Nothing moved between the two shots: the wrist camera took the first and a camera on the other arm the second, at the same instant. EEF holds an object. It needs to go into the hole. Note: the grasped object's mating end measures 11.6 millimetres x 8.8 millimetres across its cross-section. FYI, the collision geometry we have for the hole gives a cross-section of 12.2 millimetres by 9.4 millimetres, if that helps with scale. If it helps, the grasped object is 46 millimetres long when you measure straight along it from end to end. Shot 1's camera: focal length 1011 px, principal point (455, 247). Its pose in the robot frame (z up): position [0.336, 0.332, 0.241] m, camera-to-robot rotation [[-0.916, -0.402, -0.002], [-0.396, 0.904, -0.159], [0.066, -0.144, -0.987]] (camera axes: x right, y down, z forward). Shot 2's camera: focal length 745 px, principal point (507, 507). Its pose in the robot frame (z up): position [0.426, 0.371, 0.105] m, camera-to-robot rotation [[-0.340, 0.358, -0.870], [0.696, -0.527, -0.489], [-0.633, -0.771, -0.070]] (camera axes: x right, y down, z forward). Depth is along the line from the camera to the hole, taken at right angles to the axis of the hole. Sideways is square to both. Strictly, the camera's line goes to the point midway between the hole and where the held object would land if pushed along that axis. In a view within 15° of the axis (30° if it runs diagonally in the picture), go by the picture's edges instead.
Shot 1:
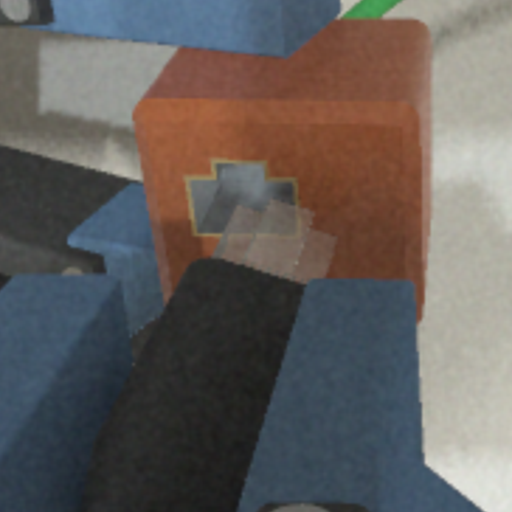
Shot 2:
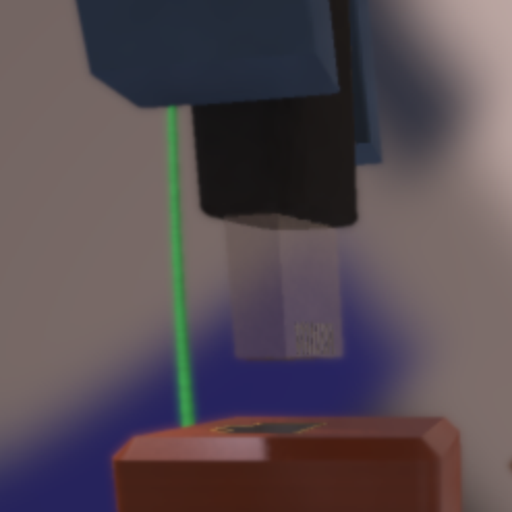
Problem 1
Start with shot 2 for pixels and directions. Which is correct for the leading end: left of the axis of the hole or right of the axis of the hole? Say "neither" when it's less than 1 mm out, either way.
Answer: right
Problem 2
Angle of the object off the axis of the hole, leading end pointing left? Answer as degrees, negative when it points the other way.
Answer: -1
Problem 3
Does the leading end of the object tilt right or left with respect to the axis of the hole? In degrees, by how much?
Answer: 1 degree right
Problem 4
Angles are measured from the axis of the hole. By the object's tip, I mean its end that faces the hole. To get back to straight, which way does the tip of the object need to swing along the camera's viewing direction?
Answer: Toward the camera
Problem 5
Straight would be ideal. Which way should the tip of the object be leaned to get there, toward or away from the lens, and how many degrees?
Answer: Toward the lens, 2°
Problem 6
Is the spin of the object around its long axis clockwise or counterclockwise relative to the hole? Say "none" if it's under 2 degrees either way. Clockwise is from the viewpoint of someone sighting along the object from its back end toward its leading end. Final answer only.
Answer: clockwise
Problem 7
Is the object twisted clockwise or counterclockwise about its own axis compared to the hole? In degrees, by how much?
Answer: 18 degrees clockwise
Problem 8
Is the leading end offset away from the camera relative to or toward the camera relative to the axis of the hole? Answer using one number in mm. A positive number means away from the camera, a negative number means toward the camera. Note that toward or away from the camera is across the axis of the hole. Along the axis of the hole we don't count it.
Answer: +5.3
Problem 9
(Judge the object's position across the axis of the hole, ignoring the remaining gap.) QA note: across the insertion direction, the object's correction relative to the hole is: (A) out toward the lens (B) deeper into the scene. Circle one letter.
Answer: A
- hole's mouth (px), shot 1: (244, 207)
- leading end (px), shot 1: (281, 243)
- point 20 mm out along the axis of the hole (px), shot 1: (205, 301)
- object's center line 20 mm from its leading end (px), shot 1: (238, 350)
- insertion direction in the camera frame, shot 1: [0.02, -0.52, 0.86]
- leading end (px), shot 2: (292, 358)
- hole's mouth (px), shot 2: (276, 428)
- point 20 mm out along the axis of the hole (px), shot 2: (265, 236)
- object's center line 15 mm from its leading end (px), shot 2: (283, 220)
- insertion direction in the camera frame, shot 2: [0.00, 0.98, 0.19]
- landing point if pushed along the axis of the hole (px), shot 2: (295, 424)
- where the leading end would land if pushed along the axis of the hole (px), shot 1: (291, 211)
